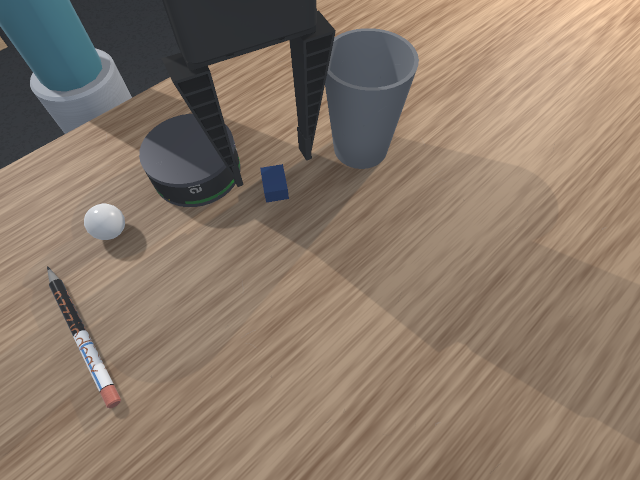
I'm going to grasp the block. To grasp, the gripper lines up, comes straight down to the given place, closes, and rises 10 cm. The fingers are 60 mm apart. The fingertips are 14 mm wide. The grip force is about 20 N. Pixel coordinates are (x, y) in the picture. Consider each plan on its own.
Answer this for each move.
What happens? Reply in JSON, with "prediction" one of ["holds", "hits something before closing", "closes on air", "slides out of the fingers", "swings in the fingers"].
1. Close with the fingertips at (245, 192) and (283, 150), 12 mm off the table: {"prediction": "slides out of the fingers"}
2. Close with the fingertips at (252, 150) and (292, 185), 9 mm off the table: {"prediction": "hits something before closing"}
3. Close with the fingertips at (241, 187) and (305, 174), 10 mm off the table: {"prediction": "holds"}
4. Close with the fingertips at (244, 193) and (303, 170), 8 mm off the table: {"prediction": "holds"}
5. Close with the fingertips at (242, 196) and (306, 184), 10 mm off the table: {"prediction": "holds"}
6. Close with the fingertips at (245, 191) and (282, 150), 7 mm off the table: {"prediction": "slides out of the fingers"}
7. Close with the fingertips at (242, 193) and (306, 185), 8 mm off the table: {"prediction": "holds"}
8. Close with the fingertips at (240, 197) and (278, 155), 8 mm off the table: {"prediction": "slides out of the fingers"}
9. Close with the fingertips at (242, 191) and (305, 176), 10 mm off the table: {"prediction": "holds"}
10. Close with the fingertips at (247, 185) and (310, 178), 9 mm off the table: {"prediction": "holds"}
